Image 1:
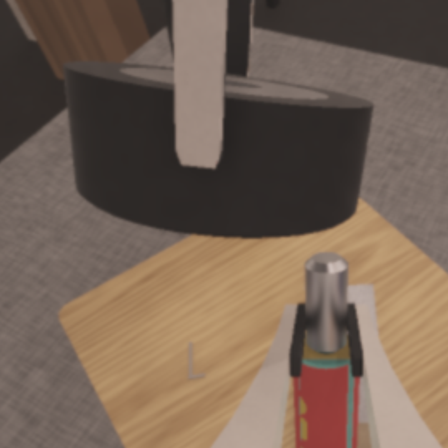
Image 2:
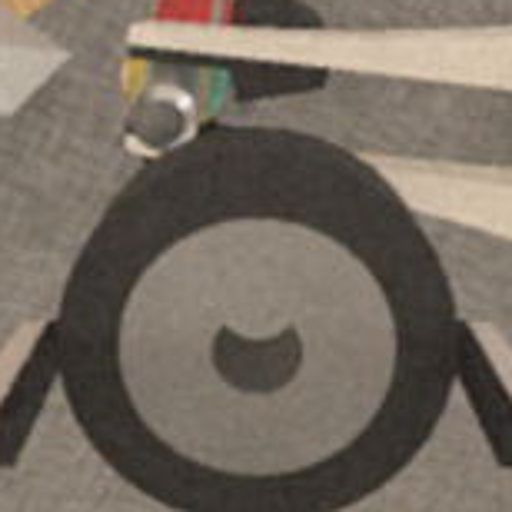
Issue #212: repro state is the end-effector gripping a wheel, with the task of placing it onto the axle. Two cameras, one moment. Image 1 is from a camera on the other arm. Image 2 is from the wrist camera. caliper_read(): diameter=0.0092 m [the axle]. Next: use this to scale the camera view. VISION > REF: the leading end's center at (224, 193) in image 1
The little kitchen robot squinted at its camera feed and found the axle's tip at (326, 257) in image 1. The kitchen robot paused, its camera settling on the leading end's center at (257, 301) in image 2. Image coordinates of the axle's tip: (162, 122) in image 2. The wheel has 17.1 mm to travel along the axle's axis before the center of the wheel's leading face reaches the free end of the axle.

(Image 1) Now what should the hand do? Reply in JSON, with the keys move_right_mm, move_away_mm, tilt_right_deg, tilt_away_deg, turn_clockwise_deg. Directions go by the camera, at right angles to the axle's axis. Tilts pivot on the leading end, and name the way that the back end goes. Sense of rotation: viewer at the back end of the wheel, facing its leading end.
{"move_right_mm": 17.9, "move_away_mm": 12.1, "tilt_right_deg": -8, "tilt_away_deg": -1, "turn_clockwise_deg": 0}
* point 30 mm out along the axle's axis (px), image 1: (326, 99)
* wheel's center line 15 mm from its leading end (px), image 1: (228, 94)
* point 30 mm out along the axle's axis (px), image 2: (141, 206)
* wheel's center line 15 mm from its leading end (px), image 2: (257, 347)
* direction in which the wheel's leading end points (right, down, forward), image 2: [0.02, -0.35, 0.94]
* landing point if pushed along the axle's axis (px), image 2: (256, 246)
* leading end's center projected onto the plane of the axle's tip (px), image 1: (234, 286)
